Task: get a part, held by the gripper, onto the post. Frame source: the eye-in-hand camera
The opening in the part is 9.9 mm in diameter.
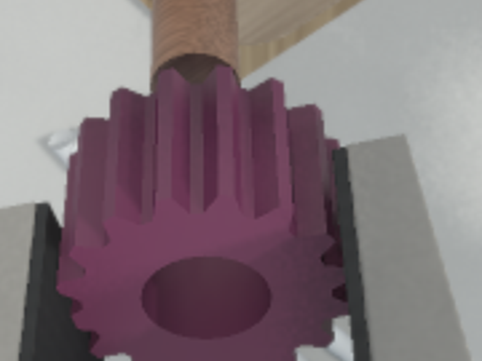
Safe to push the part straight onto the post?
Not yet. Shift the part 1 mm to the left. Then slide it straight on.
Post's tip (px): [195, 88]
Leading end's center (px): [205, 170]
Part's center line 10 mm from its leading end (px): [205, 260]
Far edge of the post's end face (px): [195, 121]
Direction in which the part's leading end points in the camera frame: [0.01, -0.74, 0.67]
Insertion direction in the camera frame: [0.01, -0.74, 0.67]
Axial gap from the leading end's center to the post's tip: 10 mm
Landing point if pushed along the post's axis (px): [203, 88]
